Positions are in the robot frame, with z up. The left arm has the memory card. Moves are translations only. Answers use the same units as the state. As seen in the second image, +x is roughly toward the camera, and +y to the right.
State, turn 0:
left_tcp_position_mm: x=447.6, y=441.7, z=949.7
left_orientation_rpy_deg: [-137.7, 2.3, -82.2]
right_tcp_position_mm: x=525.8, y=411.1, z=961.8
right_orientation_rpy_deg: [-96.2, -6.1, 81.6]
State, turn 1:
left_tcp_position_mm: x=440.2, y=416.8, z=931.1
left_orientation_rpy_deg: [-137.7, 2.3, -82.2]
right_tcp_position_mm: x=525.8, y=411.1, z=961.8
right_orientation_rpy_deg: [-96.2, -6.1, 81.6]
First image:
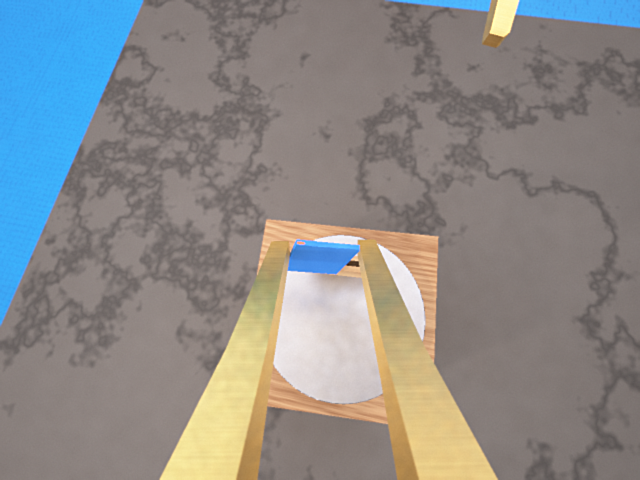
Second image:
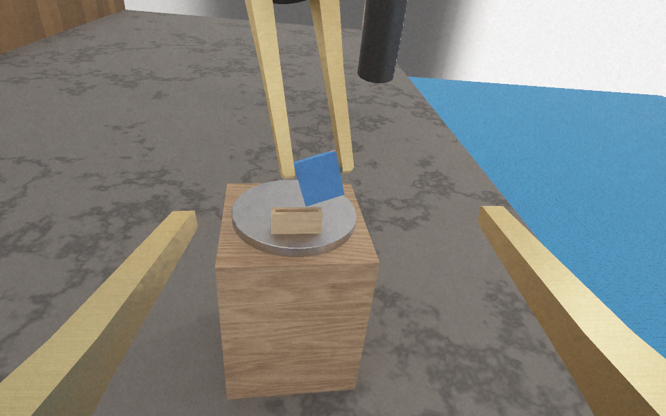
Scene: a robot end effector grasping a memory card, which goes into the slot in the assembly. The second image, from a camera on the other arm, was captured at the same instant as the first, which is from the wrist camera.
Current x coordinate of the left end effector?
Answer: 440.2 mm

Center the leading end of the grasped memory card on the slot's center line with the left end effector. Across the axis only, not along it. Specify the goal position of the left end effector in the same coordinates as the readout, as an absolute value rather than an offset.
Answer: x=446.3, y=400.0, z=931.1

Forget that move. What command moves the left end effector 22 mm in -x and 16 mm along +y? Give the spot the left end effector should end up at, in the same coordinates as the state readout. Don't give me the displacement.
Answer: x=418.2, y=432.8, z=931.1
